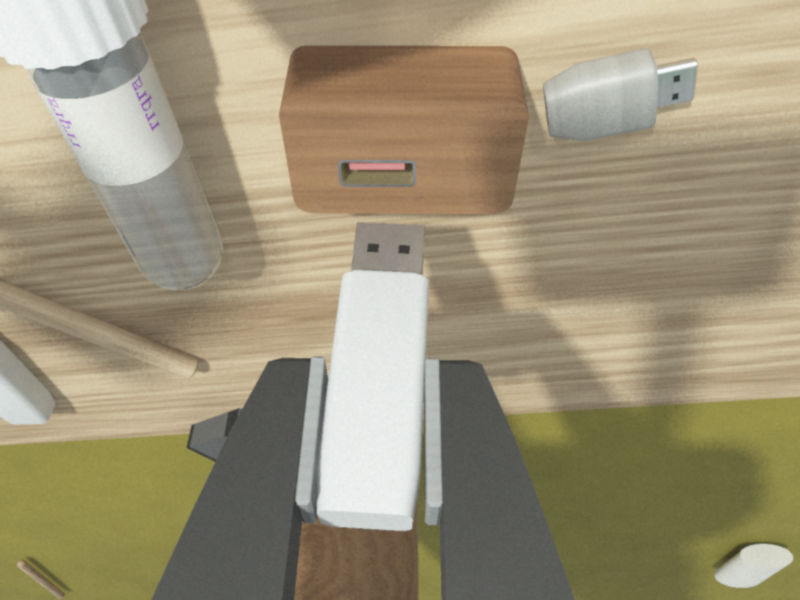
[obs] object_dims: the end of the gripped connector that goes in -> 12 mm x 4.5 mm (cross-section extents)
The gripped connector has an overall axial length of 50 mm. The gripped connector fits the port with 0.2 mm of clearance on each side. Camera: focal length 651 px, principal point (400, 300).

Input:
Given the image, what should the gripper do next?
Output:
Tilt the gripped connector's back end 3° right and 5° towards the camera, pivoting on its tip. Shift the gripped connector 0.27 cm left and 0.69 cm towards the camera. Then slide it straight in.
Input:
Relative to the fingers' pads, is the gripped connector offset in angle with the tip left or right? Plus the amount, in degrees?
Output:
Right, 3°
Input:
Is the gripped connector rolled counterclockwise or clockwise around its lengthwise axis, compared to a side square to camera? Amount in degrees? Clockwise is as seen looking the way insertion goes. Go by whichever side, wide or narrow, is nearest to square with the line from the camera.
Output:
Counterclockwise, 4°
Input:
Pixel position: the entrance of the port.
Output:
(377, 173)
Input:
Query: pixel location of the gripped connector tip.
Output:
(391, 230)
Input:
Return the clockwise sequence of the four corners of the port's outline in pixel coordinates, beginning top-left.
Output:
(340, 162), (412, 162), (412, 184), (342, 184)
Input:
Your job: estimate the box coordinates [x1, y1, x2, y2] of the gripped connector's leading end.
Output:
[356, 220, 425, 240]
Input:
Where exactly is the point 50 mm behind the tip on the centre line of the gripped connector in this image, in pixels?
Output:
(365, 519)
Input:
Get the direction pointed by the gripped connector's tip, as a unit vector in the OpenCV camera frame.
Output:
[0.06, -0.84, 0.54]
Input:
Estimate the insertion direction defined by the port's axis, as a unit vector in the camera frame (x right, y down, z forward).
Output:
[0.00, -0.79, 0.61]
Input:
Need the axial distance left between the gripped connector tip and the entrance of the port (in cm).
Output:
0.71 cm
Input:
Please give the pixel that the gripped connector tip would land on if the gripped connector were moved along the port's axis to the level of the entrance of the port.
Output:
(391, 202)
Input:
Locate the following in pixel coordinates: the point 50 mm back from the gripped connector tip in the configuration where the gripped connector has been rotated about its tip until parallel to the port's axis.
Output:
(386, 508)
